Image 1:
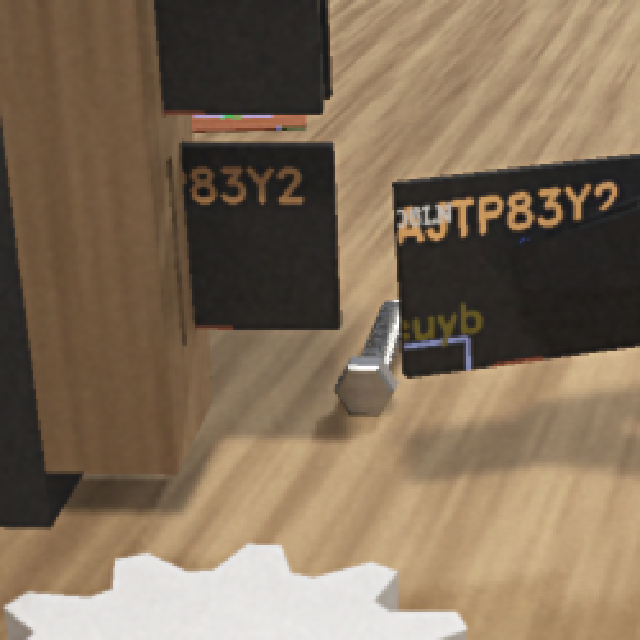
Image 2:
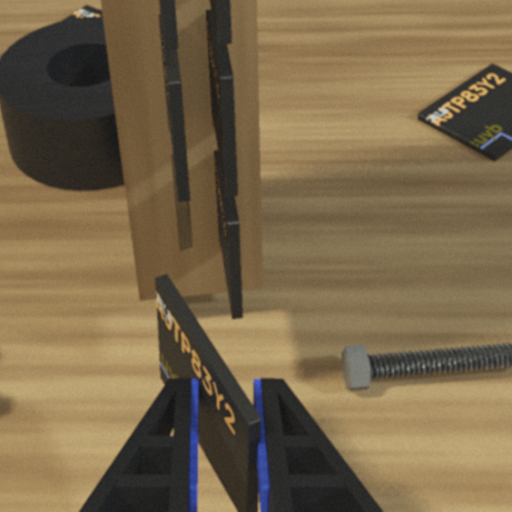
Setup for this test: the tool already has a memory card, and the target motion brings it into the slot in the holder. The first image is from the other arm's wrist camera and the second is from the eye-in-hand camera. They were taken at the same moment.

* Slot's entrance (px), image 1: (177, 256)
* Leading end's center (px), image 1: (399, 282)
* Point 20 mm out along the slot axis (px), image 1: (335, 257)
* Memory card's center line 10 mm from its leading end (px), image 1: (477, 272)
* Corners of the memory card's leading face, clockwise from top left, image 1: (391, 181), (396, 185), (406, 379), (402, 374)
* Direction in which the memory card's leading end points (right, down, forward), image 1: [-0.96, 0.16, -0.21]
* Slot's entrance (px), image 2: (182, 203)
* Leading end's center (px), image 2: (163, 326)
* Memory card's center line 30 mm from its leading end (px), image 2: (247, 464)
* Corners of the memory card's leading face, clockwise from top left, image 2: (154, 276), (166, 272), (170, 372), (159, 377)
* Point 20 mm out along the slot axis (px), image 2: (191, 281)
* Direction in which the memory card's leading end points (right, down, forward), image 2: [-0.44, -0.51, 0.74]
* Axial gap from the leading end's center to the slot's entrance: 28 mm
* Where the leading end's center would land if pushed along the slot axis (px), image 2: (153, 212)
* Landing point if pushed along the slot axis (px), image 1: (169, 280)

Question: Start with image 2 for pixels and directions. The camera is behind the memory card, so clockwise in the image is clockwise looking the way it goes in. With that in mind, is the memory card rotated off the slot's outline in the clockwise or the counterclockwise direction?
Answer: It's rotated off in the clockwise direction.

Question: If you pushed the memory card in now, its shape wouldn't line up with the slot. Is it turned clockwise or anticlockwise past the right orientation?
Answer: It's turned clockwise past it.

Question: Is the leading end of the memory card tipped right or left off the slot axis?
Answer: Left

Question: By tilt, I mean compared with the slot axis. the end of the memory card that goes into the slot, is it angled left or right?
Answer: left

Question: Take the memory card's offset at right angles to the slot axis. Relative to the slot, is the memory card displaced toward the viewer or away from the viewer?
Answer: Away from the viewer

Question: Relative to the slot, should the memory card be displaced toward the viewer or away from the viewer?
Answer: Toward the viewer

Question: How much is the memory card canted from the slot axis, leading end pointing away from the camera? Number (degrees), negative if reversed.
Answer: 1
